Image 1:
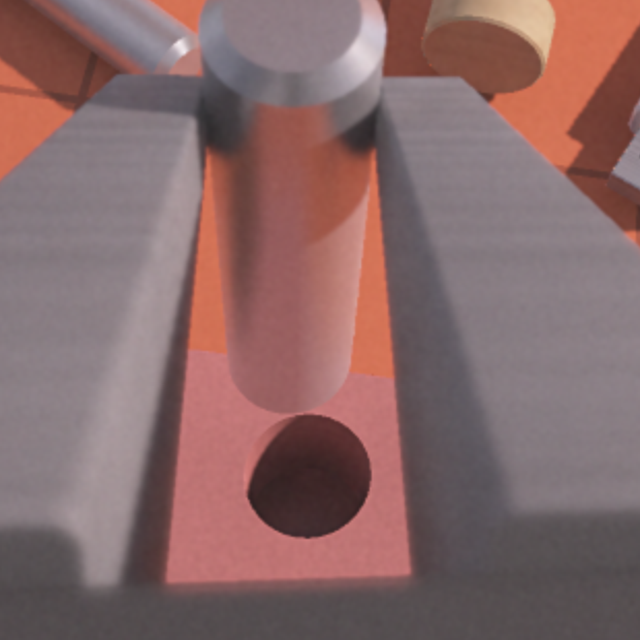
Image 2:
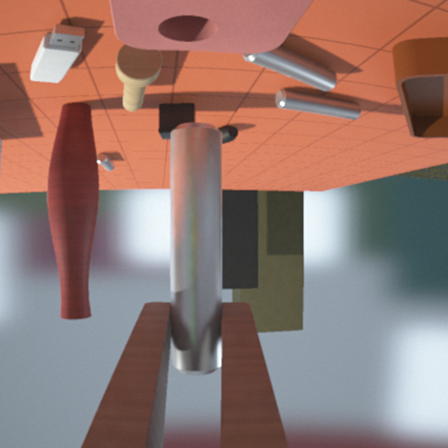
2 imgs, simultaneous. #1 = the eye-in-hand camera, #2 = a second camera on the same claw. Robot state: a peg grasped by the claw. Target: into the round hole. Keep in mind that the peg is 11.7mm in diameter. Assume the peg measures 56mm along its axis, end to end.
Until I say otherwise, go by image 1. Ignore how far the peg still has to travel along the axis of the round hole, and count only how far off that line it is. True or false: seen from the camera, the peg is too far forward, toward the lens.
False
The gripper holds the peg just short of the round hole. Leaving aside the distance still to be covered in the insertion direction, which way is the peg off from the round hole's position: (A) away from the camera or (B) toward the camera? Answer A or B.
A
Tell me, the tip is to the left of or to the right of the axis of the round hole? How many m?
0.002 m left
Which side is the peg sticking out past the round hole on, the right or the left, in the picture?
left
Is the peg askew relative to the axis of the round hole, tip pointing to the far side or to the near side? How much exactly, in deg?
0.1 deg to the near side
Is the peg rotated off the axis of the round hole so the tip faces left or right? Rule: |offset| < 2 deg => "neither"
neither
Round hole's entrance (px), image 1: (308, 474)
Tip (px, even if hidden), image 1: (289, 361)
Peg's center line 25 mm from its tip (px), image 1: (290, 243)
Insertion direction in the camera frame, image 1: [-0.10, 0.51, 0.85]
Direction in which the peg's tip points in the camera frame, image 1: [-0.10, 0.52, 0.85]
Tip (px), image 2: (196, 127)
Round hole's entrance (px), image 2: (187, 29)
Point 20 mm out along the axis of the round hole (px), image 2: (186, 108)
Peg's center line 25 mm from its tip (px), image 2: (196, 236)
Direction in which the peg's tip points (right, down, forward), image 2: [0.00, -1.00, -0.06]
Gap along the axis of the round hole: 0.024 m
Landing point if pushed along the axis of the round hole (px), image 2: (197, 35)
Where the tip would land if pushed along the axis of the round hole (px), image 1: (289, 442)
